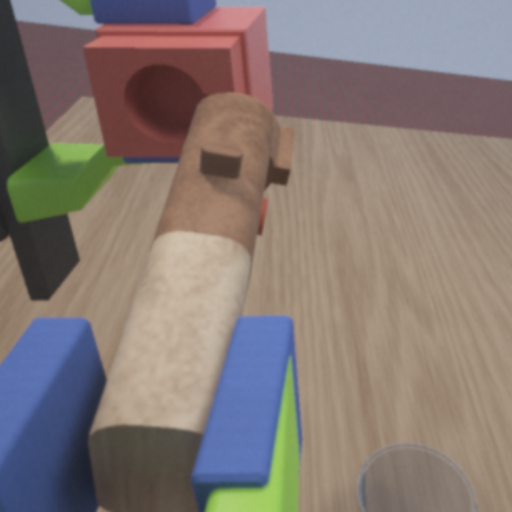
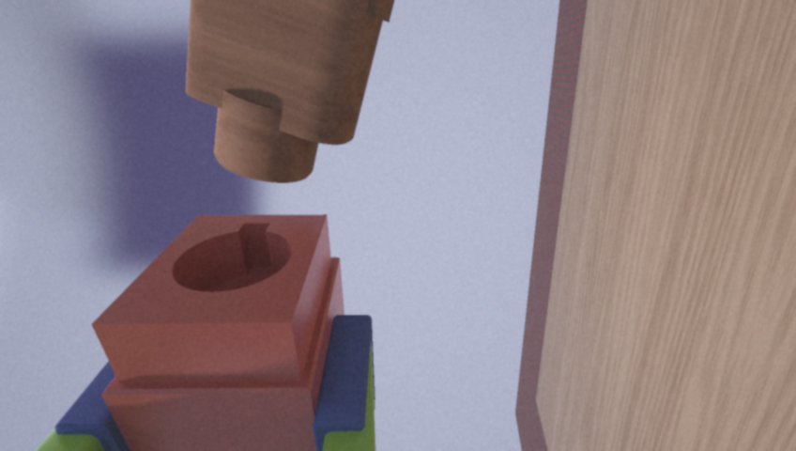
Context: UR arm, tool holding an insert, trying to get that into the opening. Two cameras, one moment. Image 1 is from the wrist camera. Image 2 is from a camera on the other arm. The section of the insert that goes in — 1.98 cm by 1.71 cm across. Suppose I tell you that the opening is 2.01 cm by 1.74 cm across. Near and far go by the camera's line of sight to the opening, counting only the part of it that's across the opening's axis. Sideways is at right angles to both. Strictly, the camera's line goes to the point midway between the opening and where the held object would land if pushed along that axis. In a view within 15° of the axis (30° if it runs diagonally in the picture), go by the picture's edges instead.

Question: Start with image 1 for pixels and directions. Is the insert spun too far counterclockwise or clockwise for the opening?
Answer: Clockwise
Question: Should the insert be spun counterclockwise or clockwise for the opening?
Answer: Counterclockwise
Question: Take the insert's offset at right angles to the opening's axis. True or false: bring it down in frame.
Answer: False
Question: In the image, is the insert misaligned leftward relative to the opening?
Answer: No
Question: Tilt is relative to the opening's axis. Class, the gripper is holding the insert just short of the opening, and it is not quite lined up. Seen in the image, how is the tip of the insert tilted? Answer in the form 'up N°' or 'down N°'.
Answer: up 17°
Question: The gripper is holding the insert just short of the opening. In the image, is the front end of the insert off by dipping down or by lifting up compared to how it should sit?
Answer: up
